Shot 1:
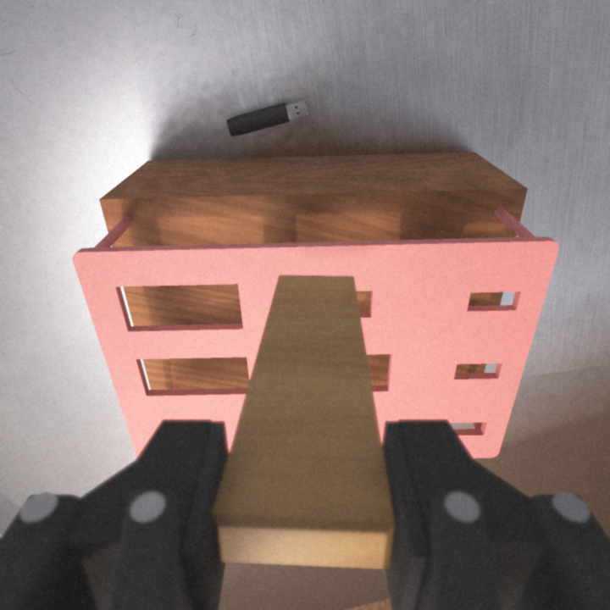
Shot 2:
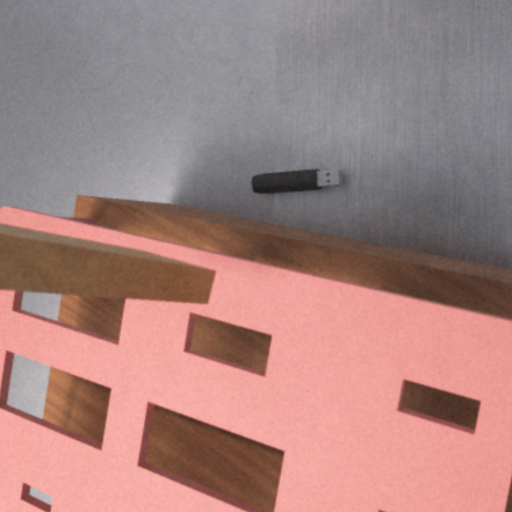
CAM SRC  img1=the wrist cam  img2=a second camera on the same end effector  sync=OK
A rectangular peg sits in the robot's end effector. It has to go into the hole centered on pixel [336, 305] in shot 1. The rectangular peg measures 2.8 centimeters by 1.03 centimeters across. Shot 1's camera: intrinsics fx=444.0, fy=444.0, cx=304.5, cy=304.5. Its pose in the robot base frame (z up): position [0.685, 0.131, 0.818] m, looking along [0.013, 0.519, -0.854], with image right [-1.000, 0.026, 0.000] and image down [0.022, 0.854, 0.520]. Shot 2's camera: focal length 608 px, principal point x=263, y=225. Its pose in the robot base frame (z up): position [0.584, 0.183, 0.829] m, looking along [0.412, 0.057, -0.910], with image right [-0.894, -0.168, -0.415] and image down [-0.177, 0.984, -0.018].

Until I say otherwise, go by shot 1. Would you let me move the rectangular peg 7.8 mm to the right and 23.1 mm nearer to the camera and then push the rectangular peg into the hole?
No. That move goes the wrong way. Swing the rectangular peg's rear end 8 degrees further from the camera, pivoting on its leading end. Shift the rectangular peg 7.8 mm to the right and 23.1 mm further from the camera. Then guide it straight in.
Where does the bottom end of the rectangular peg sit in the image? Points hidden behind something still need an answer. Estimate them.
x=316, y=286
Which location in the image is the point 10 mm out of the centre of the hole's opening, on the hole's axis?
x=338, y=317
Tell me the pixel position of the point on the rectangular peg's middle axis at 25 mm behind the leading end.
x=314, y=314
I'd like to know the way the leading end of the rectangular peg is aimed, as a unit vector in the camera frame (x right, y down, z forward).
[0.04, -0.41, 0.91]
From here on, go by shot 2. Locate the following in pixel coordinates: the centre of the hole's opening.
x=226, y=343
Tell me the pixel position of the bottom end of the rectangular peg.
x=176, y=276
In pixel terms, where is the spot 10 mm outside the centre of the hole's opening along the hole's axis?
x=211, y=348
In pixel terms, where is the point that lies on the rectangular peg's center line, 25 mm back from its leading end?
x=125, y=269
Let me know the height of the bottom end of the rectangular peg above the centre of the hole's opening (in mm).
23.1
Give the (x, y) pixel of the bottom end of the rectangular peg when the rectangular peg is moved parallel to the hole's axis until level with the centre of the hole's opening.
x=213, y=272
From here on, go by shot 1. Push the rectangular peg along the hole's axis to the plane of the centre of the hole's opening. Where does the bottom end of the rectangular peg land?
x=315, y=260
